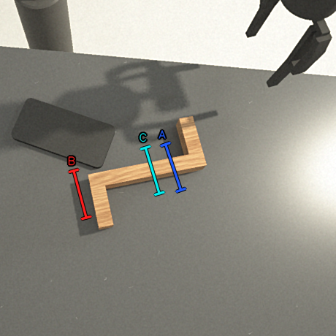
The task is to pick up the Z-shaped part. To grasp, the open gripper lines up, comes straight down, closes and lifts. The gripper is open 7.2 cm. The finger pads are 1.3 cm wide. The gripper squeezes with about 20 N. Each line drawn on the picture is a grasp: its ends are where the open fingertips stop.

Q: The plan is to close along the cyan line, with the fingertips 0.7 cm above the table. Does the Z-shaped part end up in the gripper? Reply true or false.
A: true
